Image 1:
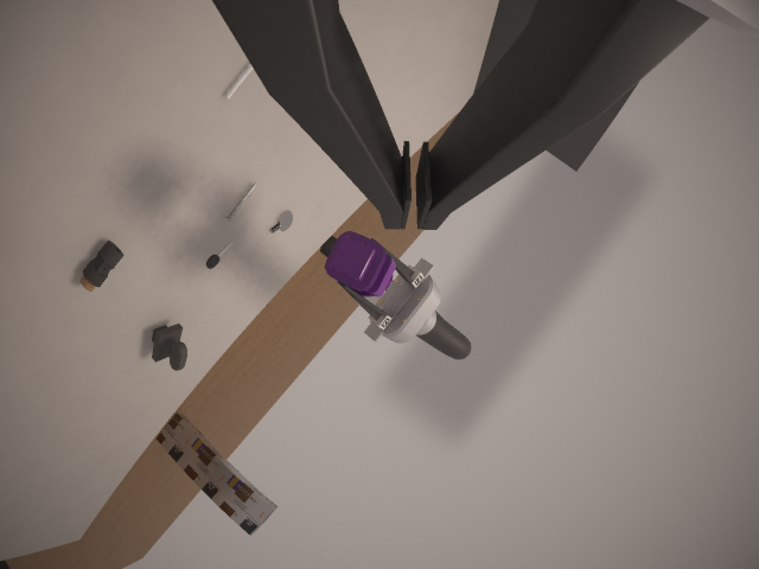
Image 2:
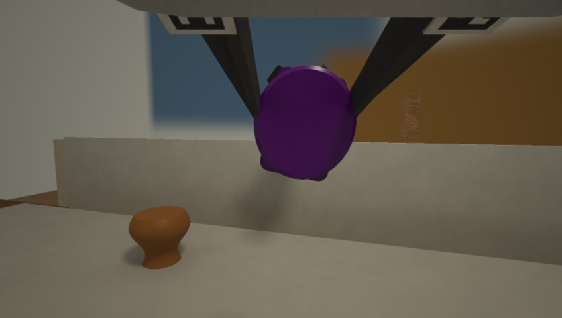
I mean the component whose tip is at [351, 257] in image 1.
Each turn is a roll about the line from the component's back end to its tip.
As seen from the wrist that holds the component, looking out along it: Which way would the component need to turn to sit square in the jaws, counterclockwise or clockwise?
counterclockwise
